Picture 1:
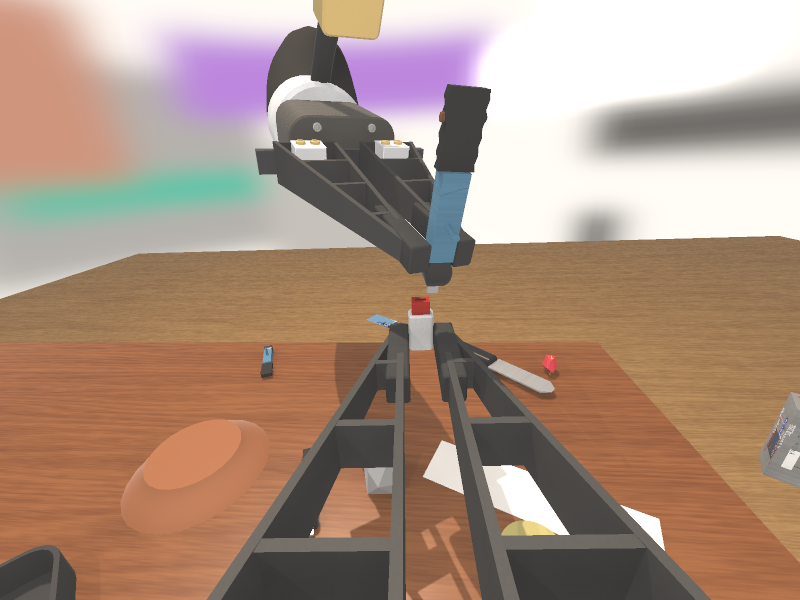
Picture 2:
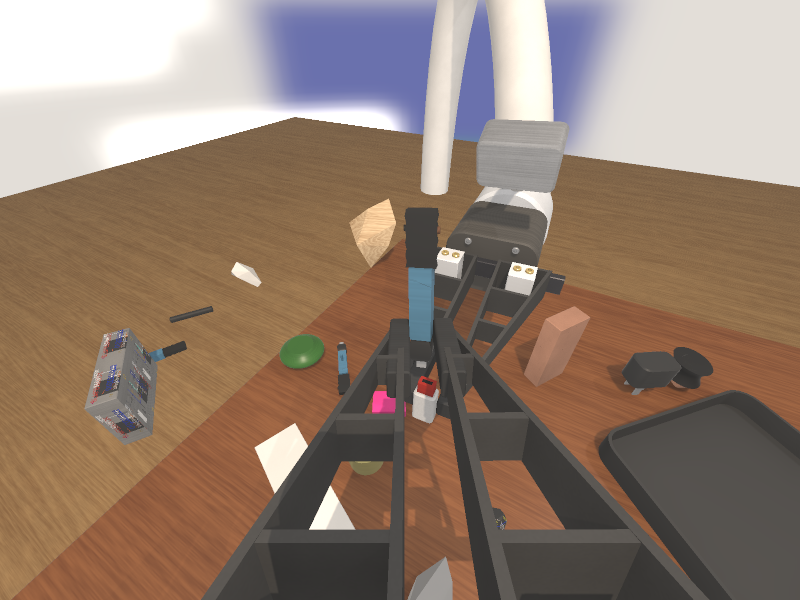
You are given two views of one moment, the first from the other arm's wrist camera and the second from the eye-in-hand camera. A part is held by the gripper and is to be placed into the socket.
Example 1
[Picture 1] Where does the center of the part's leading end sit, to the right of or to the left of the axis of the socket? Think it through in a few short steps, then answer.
Leading end at (431, 291), socket at (420, 299)
Gap along the axis ≈ 5.0 mm
Pushed straight in, it lands at (431, 302)
Its miss has a component of 11.1 px right
Scale that way ≈ 2.43 px/mm
Offset = 11.1 / 2.43 = 4.6 mm
=> Right
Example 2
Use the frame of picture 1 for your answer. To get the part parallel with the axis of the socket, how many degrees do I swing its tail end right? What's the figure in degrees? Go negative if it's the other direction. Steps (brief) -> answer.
Leading end at (431, 291)
50 mm back along its center line: (455, 161)
If it were straight, that would be at (433, 156)
The difference has a component of 20.7 px right
At about 3.15 px/mm, that's 20.7 / 3.15 = 6.6 mm
Its tail end leans asin(6.6 / 50) = 8° that way, so its leading end points left
=> -8
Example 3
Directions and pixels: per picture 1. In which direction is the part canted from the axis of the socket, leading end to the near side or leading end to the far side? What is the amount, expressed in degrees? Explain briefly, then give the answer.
If it were straight, the part would be seen about 63° from end-on
It's seen about 55° from end-on
Its tail end leans 63 - 55 = 8° to the near side, so its leading end points to the far side
=> Far side, 8°
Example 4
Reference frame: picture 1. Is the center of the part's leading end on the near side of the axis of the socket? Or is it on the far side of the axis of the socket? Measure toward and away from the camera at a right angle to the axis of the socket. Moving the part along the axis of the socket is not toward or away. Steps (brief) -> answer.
Picture 1: leading end at (431, 291), socket at (420, 299)
Picture 2: leading end at (421, 366), socket at (427, 381)
Let g be the gap along the axis, d the offset away from picture 1's camera, and s the offset to the right in picture 1
s ≈ 4.6 mm
In picture 1 it looks 3.0 mm out along the axis: 0.88 g + 0.47 d - 0.01 s = 3.0
In picture 2 it looks 6.4 mm out along the axis: 0.66 g - 0.7 d + 0.25 s = 6.4
Solving: g = 5.0 mm, d = -2.8 mm
=> Near side
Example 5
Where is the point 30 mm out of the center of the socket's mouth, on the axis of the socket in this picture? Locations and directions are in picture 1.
(420, 228)
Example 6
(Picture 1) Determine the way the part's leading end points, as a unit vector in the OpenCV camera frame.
[-0.09, 0.79, 0.60]
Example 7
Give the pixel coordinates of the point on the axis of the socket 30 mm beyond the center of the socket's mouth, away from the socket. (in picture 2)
(432, 330)
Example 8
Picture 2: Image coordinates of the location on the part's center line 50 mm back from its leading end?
(421, 260)
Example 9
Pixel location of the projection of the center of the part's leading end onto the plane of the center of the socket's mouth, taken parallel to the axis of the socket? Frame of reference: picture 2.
(420, 374)
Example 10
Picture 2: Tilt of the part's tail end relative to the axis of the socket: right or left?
Left
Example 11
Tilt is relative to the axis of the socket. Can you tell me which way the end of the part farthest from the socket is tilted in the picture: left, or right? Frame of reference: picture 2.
Left
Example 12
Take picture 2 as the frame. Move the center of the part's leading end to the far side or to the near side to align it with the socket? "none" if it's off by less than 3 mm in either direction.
Near side
